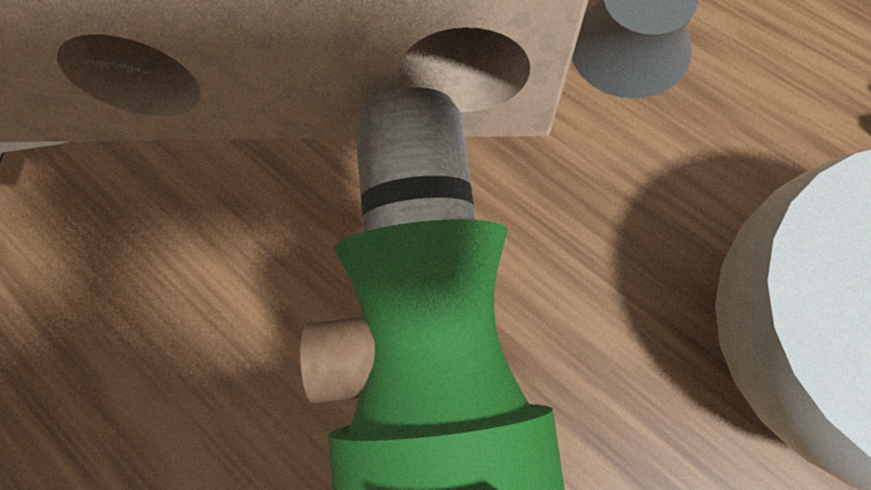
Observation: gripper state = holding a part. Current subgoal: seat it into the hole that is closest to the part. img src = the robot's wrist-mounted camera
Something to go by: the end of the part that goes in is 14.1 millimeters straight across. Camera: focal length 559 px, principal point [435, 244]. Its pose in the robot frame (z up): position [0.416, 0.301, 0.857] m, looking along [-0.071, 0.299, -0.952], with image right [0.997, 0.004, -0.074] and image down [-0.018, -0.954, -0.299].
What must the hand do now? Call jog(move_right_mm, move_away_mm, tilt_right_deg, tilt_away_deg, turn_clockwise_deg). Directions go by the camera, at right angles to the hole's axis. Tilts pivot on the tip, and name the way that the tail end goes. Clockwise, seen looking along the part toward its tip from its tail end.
jog(7.2, -5.5, -7, -10, 0)
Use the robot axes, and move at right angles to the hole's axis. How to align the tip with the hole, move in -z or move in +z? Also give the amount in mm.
4.9 mm +z
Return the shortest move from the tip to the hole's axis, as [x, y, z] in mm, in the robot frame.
[7.7, 0.3, 4.9]
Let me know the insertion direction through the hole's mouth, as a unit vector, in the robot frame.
[0.00, 1.00, -0.06]
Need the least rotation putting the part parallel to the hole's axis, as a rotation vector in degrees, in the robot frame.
[-10, 0, -6]
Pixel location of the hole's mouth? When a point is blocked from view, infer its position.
[464, 74]
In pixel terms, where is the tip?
[407, 109]
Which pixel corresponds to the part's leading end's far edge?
[408, 127]
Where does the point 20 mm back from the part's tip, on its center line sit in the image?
[423, 257]
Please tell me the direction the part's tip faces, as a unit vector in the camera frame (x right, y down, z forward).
[-0.11, -0.98, 0.19]
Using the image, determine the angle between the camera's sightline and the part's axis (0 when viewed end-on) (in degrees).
65
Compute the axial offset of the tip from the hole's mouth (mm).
1.4
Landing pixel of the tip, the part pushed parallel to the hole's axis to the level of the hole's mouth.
[407, 100]
